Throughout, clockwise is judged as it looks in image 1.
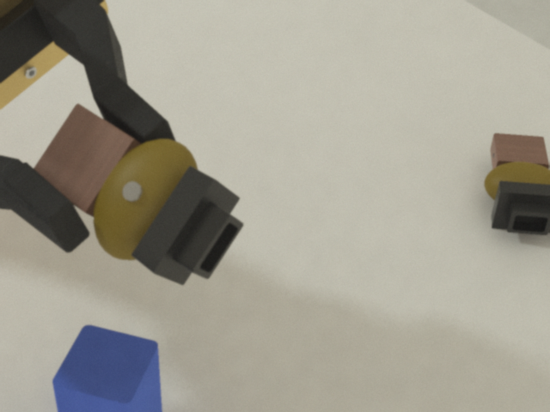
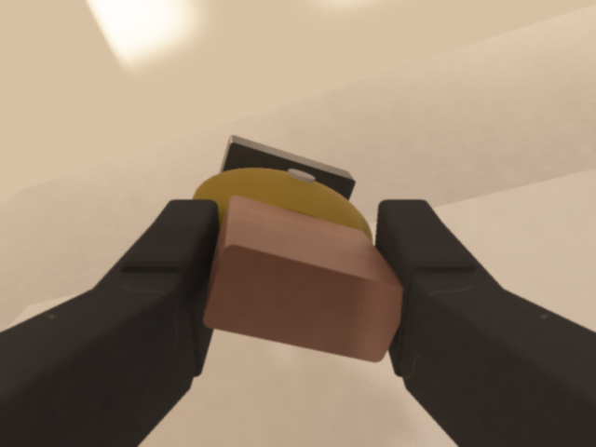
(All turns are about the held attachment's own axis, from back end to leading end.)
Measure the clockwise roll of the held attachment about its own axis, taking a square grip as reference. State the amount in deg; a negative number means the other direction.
-19
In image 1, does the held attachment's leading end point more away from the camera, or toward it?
Toward
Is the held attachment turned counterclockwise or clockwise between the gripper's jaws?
Counterclockwise
